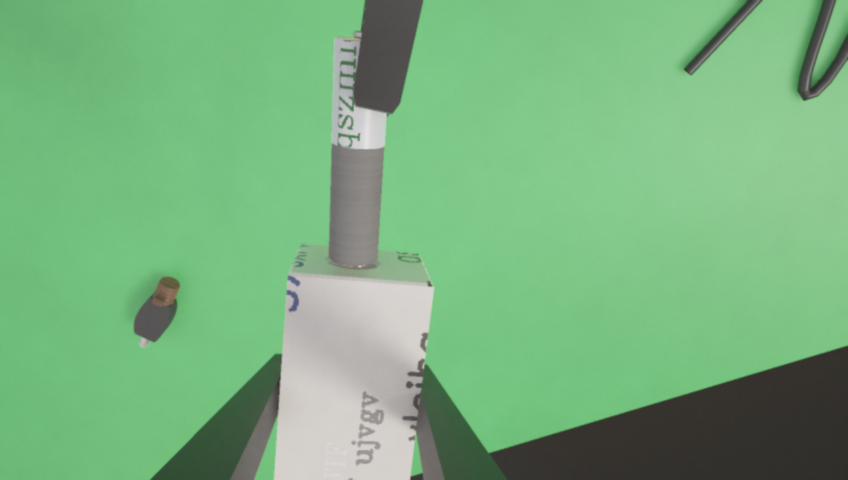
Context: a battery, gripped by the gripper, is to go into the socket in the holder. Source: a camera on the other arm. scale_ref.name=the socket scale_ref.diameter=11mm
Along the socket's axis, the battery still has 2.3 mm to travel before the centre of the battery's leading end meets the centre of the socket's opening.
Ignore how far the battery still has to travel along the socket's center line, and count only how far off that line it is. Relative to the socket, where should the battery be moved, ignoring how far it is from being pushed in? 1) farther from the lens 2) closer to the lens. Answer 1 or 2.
1

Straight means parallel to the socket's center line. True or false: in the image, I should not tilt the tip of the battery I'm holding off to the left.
False

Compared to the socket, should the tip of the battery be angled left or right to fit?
Left.

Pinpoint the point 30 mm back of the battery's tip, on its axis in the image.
(359, 115)

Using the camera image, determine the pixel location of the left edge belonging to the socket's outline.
(328, 259)

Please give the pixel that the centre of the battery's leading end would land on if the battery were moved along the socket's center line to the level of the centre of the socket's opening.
(352, 268)

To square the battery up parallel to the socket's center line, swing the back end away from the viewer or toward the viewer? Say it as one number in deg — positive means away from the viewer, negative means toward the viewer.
7.7

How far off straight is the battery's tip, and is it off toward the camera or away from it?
7.7°, away from the camera

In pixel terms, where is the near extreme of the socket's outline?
(352, 268)

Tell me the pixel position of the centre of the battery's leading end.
(353, 257)

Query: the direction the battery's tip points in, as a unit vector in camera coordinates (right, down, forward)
[-0.08, 0.93, 0.35]

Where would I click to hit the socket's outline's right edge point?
(377, 263)

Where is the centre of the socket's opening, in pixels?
(352, 261)
